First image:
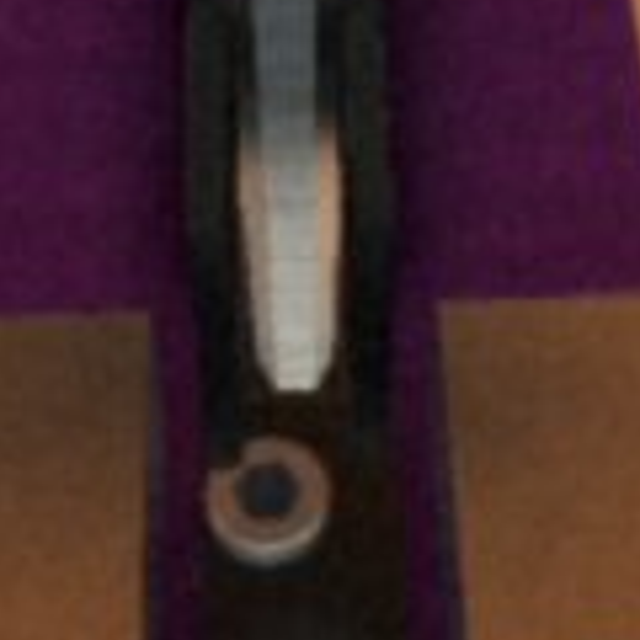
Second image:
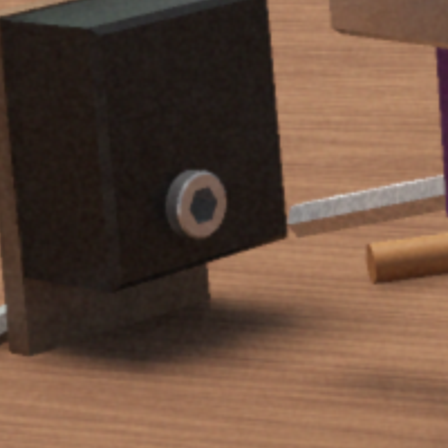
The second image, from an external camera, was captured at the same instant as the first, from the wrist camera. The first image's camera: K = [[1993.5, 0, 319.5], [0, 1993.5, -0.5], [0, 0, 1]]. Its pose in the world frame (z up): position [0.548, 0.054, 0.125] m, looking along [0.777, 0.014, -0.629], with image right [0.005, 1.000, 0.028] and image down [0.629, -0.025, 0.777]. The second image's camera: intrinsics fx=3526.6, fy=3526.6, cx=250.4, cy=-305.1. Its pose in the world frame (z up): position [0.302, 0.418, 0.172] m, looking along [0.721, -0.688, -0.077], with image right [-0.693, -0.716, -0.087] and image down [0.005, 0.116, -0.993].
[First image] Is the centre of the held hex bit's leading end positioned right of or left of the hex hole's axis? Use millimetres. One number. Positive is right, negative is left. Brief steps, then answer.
Tip at (295, 360), hex hole at (267, 491)
Gap along the axis ≈ 24.2 mm
Pushed straight in, it lands at (299, 497)
Its miss has a component of 31.6 px right
Scale that way ≈ 11.66 px/mm
Offset = 31.6 / 11.66 = 2.7 mm
=> 2.7

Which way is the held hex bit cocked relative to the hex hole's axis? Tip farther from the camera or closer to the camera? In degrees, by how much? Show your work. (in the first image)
If it were straight, the held hex bit would be seen about 29° from end-on
It's seen about 15° from end-on
Its rear end leans 29 - 15 = 14° closer to the camera, so its tip points farther from the camera
=> farther, 14°
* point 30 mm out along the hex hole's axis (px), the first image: (257, 314)
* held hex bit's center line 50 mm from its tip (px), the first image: (287, 110)
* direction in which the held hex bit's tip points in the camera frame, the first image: [0.00, 0.43, 0.90]
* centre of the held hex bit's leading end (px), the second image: (299, 220)
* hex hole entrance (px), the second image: (203, 205)
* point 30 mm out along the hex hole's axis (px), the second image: (339, 225)
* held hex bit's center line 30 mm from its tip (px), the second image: (435, 194)
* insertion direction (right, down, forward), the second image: [-0.69, 0.00, 0.72]
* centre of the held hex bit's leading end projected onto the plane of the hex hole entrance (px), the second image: (190, 204)

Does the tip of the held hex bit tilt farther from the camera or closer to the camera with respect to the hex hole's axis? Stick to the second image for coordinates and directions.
farther

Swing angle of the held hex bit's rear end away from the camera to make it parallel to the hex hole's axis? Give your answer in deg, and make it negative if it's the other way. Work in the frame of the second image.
4
